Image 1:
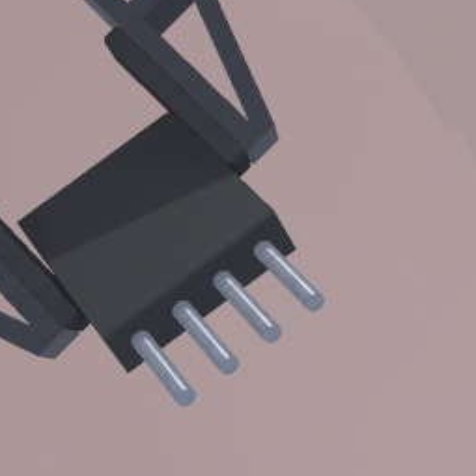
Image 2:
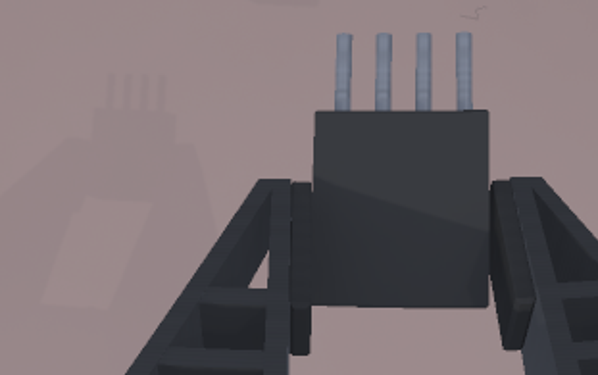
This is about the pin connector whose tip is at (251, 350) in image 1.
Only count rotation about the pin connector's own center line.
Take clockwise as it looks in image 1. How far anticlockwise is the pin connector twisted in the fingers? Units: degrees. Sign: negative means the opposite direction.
-9
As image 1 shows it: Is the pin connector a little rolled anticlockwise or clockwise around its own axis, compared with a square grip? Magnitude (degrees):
clockwise, 9°
